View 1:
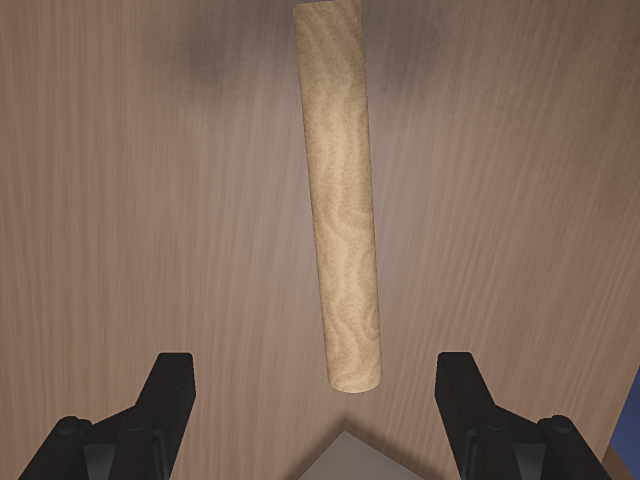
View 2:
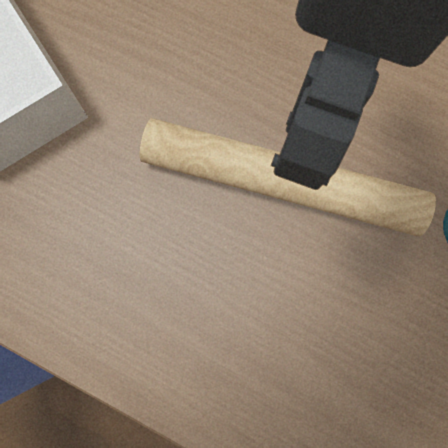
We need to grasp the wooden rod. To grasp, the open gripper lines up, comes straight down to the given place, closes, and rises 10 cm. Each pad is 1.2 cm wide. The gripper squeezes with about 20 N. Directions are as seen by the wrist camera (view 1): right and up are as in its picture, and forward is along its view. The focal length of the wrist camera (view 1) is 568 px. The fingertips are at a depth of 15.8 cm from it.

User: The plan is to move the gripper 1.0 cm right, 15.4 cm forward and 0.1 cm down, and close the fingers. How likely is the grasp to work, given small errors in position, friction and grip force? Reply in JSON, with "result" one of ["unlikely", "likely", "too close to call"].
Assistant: {"result": "likely"}

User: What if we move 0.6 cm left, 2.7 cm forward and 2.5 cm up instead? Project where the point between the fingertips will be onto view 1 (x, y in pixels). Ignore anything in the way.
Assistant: (297, 280)

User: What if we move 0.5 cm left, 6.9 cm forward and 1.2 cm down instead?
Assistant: (305, 364)

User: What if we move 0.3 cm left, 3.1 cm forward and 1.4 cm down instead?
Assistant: (308, 395)

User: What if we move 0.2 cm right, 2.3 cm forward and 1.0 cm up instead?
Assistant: (322, 325)
